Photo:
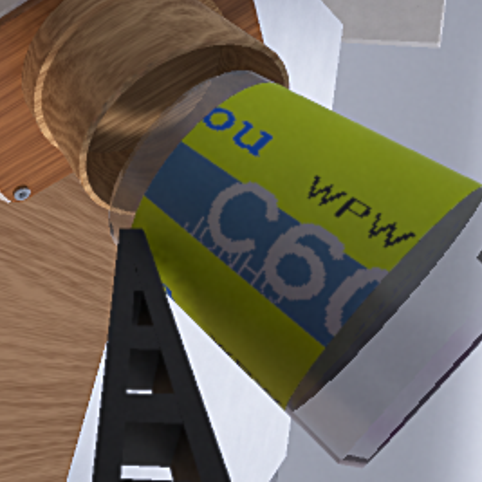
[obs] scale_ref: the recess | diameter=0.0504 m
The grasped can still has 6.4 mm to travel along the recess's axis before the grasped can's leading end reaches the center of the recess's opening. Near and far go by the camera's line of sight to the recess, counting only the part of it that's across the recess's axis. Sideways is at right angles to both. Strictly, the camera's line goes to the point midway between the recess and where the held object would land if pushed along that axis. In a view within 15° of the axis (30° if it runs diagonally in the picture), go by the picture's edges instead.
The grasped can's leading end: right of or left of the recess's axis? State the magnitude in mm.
left, 3.9 mm
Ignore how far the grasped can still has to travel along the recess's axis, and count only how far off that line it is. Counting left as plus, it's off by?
3.9 mm
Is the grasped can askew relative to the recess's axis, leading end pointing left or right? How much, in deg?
left, 13 deg
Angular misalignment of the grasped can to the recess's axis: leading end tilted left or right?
left
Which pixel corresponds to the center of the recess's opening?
(186, 137)
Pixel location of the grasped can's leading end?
(183, 160)
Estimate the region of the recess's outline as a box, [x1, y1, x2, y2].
[85, 44, 285, 211]
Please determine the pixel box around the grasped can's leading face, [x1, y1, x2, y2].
[109, 74, 251, 237]
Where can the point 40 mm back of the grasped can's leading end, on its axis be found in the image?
(395, 311)
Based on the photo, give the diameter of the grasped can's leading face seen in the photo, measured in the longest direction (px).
199 px
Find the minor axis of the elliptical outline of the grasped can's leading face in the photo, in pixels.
85 px
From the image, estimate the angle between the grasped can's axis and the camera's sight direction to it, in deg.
68 deg
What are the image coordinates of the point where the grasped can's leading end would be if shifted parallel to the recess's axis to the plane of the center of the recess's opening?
(166, 141)
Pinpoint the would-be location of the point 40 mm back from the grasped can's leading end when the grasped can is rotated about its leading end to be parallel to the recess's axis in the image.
(342, 340)
